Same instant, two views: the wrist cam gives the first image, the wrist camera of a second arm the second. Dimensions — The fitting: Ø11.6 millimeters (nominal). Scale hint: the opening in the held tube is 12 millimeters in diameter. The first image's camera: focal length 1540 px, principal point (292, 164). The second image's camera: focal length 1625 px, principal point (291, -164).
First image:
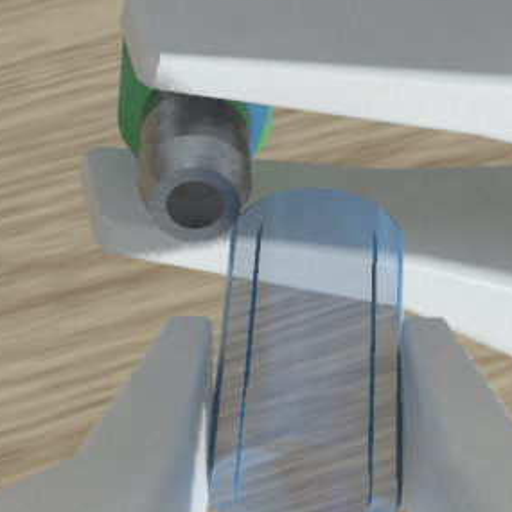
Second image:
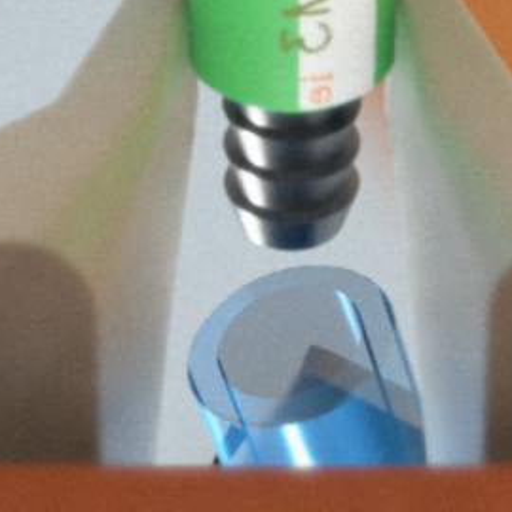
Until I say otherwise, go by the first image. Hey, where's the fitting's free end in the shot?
(195, 205)
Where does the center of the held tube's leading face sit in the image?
(316, 242)
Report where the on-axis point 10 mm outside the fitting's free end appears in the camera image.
(195, 266)
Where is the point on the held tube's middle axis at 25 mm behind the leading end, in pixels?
(304, 460)
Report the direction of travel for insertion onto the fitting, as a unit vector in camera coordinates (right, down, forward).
[-0.05, -0.55, 0.83]
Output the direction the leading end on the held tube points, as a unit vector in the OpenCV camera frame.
[0.05, -0.74, 0.67]
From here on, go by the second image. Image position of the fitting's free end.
(291, 216)
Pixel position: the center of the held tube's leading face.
(289, 339)
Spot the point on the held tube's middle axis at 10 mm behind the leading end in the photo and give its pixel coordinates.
(321, 427)
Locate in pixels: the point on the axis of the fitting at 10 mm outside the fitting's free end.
(291, 307)
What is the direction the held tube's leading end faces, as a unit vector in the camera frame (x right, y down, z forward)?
[-0.26, -0.86, -0.43]
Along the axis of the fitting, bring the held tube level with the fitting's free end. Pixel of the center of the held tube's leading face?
(289, 316)
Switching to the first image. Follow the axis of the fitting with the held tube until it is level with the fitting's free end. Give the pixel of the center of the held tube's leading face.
(315, 229)
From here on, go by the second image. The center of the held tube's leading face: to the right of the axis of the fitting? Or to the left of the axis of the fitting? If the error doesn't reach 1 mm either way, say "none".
none
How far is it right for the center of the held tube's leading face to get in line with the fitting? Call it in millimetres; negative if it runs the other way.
0
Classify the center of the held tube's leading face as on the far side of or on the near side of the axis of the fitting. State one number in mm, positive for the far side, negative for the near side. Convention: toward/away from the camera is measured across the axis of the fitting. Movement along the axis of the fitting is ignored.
-12
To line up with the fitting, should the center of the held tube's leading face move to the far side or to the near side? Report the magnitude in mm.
Far side, 12 mm
